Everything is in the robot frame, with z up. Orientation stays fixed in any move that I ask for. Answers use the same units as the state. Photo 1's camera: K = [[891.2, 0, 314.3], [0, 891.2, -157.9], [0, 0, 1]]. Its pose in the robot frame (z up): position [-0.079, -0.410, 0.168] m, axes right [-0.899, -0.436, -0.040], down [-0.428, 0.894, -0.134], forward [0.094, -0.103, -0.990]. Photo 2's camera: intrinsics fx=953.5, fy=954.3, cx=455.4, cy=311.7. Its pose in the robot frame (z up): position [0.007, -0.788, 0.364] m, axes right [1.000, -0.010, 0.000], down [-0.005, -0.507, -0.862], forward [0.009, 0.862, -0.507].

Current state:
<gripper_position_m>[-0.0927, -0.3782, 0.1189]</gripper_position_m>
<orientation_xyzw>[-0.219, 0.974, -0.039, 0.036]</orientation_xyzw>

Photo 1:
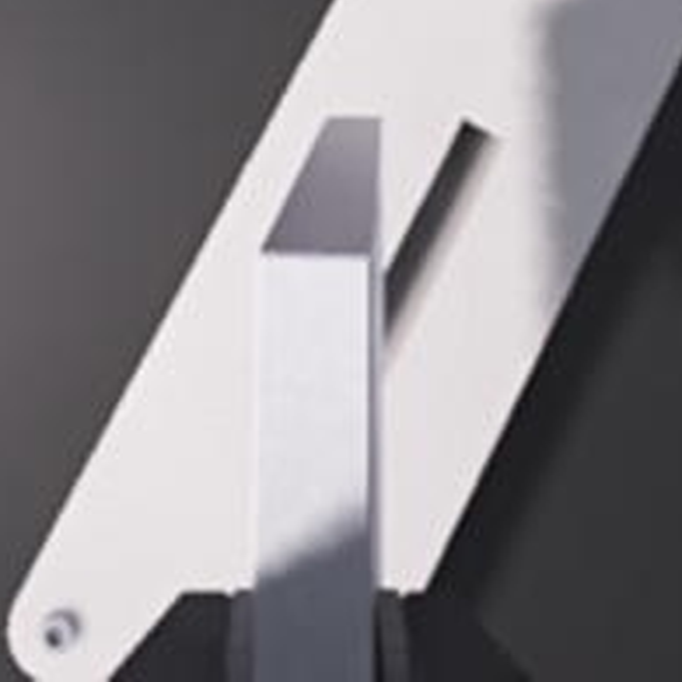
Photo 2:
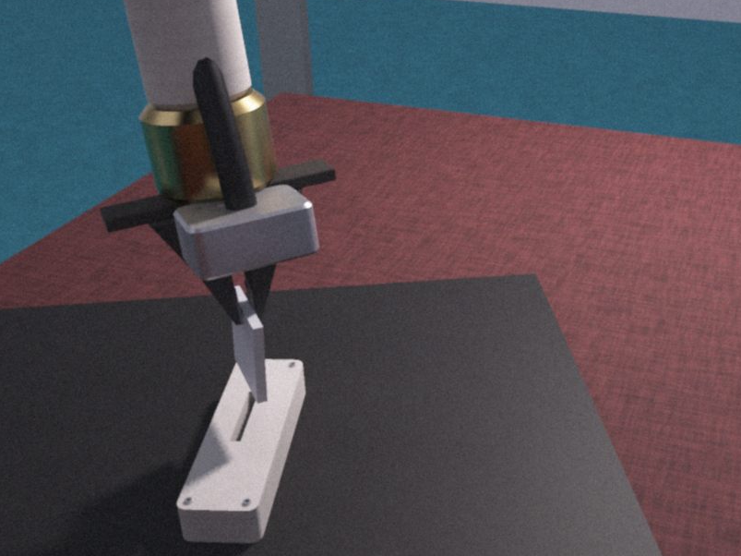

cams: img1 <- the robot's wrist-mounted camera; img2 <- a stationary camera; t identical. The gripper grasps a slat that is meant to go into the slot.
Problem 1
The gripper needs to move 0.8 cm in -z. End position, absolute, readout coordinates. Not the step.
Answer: [-0.0927, -0.3782, 0.1109]

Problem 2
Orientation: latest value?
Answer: [-0.219, 0.974, -0.039, 0.036]

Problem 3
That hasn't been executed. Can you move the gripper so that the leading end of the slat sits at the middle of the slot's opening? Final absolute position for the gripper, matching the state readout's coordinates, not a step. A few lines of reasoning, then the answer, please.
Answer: Now at [-0.0927, -0.3782, 0.1189]
Move by [-0.0057, 0.0002, -0.0231]
x: -0.0927 - 0.0057 = -0.0984
y: -0.3782 + 0.0002 = -0.3780
z: 0.1189 - 0.0231 = 0.0958
Answer: [-0.0984, -0.3780, 0.0958]
